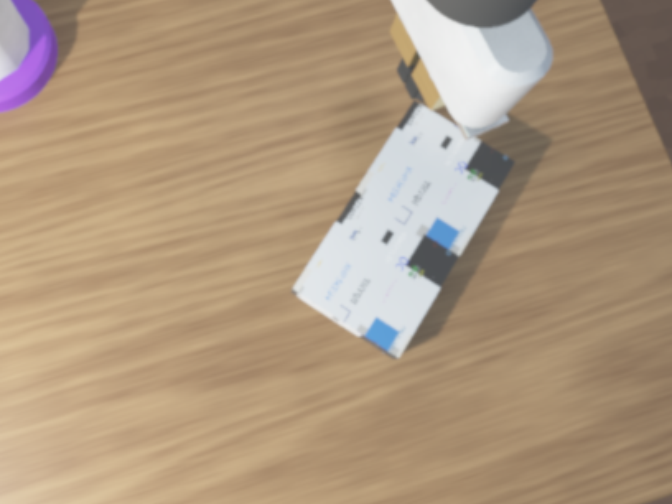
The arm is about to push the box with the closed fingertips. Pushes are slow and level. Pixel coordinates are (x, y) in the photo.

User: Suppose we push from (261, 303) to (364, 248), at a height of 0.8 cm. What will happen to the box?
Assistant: It slides along with almost no turn.
